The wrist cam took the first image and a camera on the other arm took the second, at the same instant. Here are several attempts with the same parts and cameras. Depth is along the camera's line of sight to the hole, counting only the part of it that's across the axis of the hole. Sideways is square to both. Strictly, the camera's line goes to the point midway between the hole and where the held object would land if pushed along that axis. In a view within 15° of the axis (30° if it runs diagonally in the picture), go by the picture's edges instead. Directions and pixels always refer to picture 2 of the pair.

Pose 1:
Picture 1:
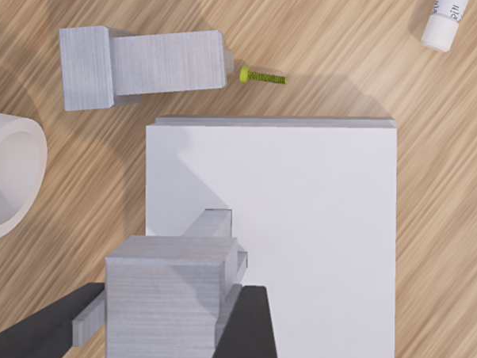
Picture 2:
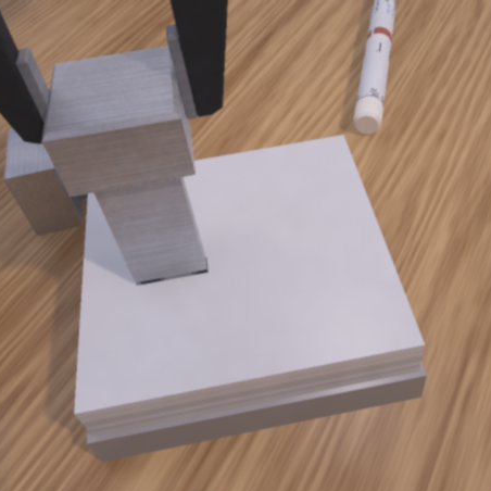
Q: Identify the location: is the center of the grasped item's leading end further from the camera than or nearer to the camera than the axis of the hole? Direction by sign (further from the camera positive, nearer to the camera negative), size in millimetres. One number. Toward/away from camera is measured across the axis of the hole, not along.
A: 0.0
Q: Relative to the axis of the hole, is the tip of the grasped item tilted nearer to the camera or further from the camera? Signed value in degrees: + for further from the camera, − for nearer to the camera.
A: 0.0
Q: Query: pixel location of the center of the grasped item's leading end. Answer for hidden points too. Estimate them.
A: [170, 251]

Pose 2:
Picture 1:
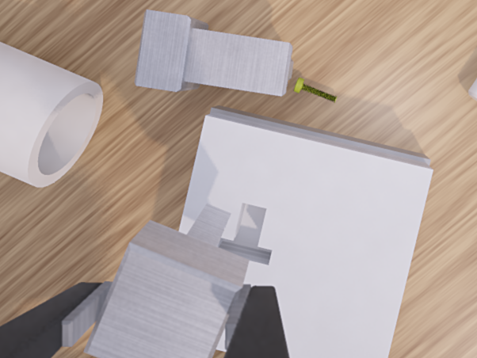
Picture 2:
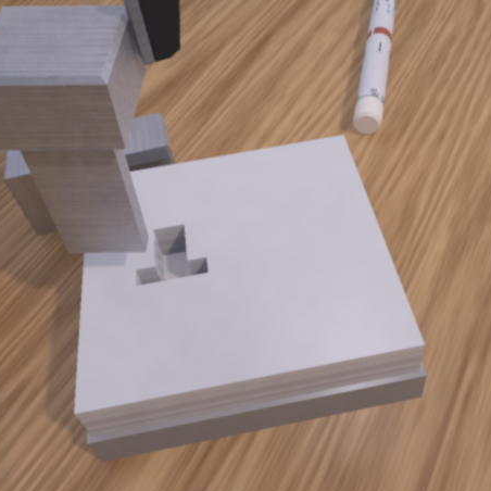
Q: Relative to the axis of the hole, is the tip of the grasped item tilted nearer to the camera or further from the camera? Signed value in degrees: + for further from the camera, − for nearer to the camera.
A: 1.9
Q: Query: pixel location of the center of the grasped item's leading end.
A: [115, 227]

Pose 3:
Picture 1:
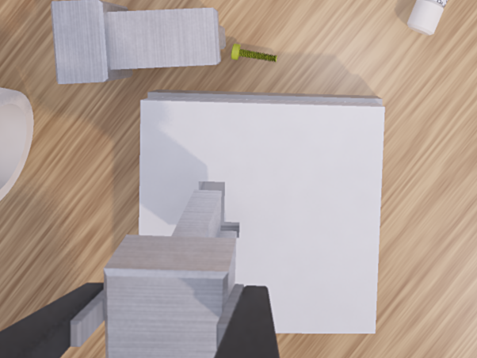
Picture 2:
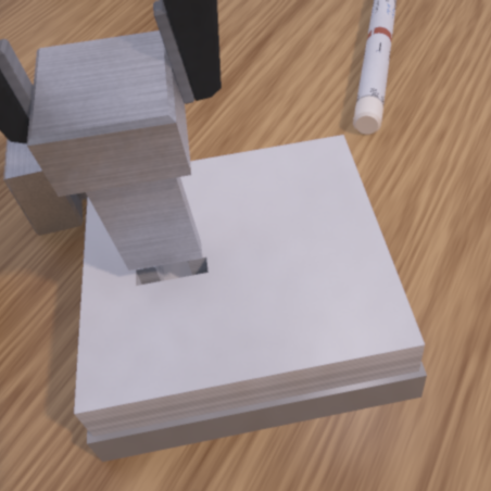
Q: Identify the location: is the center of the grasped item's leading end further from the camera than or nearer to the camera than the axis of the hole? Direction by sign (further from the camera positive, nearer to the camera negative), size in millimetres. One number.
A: 0.0
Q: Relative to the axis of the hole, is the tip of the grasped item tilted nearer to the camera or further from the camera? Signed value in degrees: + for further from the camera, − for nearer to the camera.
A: 7.2
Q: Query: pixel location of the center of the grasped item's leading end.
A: [164, 236]

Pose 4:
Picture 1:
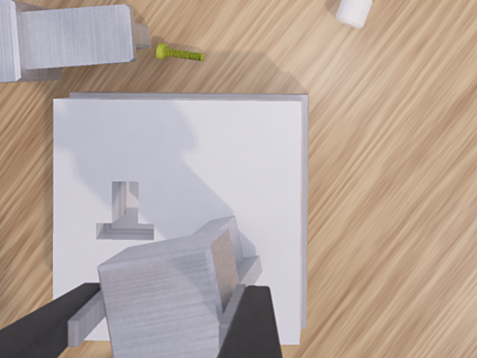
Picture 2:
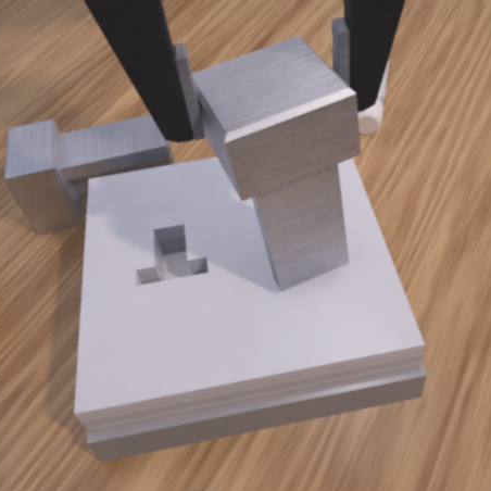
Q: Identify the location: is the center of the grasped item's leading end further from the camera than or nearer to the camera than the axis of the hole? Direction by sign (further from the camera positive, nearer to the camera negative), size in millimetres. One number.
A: -11.6
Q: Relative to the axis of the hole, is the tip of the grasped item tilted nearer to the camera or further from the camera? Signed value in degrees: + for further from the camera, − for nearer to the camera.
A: -3.3
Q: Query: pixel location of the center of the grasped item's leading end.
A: [301, 256]

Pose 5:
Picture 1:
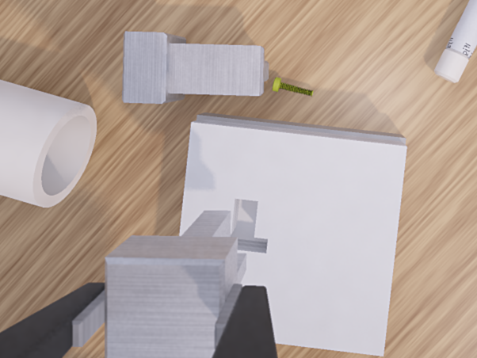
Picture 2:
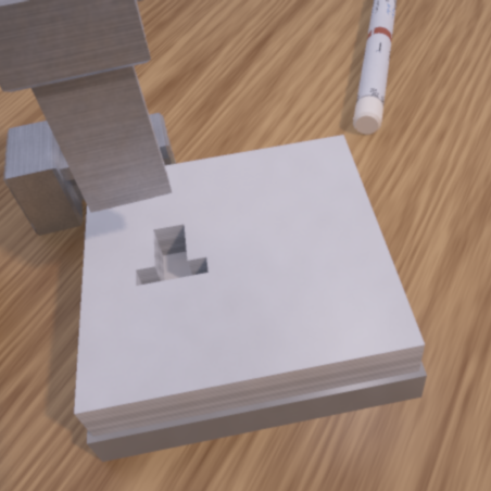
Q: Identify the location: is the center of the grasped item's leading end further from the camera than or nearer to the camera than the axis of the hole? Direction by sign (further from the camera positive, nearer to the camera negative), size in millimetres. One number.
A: 3.8
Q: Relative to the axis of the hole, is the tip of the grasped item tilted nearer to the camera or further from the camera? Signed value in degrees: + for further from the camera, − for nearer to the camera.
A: 0.0
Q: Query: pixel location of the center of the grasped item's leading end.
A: [129, 179]
